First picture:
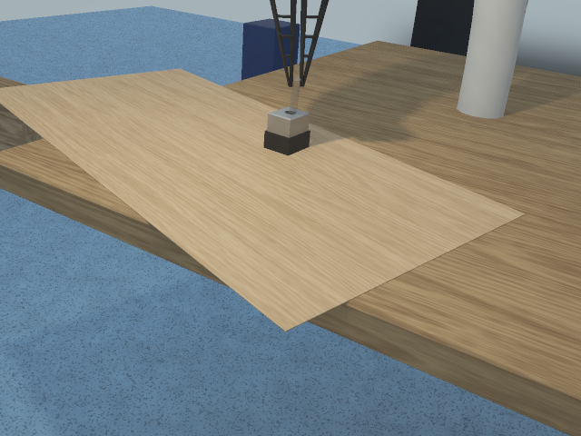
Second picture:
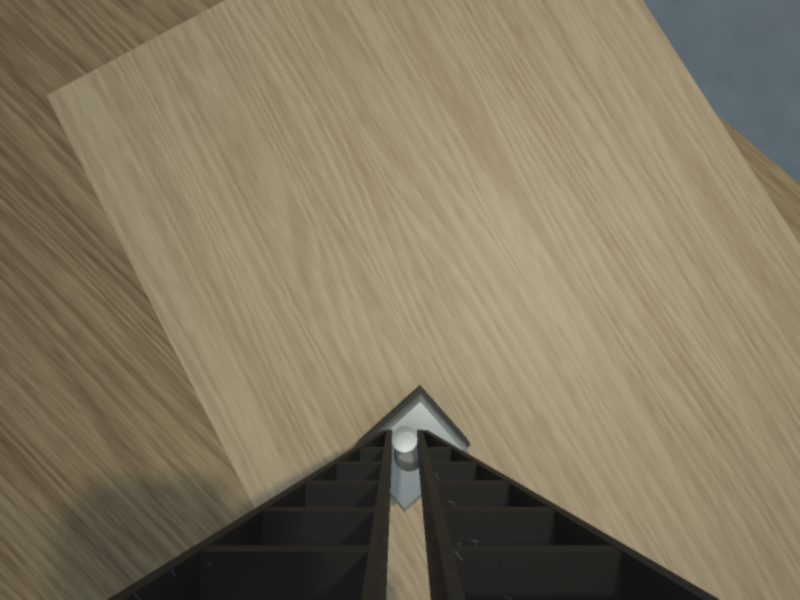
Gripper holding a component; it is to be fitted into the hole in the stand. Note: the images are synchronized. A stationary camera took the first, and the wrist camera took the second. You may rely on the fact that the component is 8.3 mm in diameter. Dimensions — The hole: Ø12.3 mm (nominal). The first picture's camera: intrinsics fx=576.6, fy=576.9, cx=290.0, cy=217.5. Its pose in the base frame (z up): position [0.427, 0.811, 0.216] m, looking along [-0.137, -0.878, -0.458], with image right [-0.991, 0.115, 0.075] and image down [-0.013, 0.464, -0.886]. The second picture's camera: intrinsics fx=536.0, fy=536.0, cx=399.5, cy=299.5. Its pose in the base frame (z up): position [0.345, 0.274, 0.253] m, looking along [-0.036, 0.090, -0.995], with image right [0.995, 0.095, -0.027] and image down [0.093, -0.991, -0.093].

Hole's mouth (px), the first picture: [290, 112]
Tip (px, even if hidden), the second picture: [406, 442]
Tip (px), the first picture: [292, 111]
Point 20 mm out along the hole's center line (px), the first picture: [291, 93]
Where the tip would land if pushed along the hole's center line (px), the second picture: [406, 441]
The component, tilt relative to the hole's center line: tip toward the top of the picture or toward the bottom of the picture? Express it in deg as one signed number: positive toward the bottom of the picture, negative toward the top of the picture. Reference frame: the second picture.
+11
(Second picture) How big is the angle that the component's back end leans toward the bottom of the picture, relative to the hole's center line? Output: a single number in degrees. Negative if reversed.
-11
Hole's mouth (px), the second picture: [409, 455]
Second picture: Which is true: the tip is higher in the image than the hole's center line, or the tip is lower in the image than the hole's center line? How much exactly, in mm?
Higher, 5.2 mm
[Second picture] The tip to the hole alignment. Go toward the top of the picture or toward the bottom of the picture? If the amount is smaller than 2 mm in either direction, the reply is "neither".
Down
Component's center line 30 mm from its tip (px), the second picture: [404, 439]
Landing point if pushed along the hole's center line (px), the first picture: [292, 114]
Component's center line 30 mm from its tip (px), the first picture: [296, 85]
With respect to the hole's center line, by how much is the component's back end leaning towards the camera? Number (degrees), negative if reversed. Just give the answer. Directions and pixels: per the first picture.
+11
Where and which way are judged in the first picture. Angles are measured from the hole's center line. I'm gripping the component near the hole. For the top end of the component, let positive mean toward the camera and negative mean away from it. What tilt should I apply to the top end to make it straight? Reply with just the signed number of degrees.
-11
